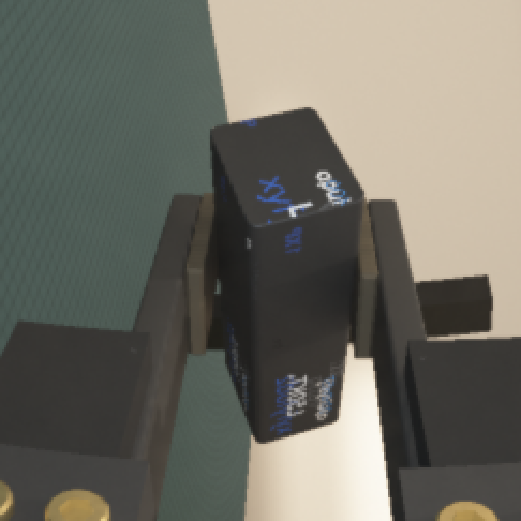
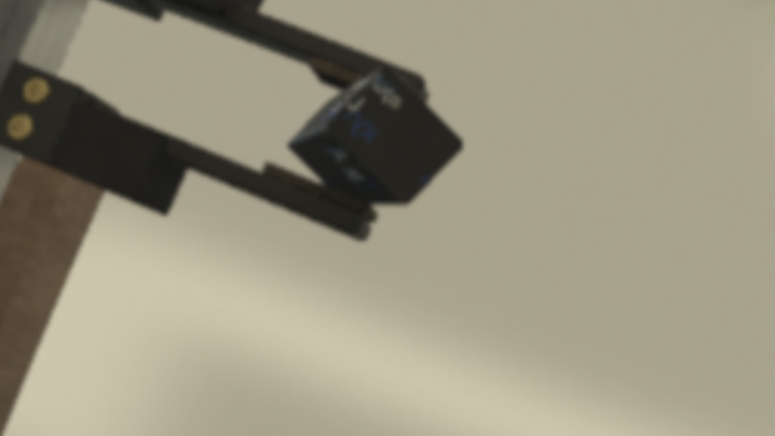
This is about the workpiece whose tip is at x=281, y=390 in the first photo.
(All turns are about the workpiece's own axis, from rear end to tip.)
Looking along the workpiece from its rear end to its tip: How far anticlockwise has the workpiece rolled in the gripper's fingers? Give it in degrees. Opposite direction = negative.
+20.6

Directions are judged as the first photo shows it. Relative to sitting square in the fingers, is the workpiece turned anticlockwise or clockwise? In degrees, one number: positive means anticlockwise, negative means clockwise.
+20.6
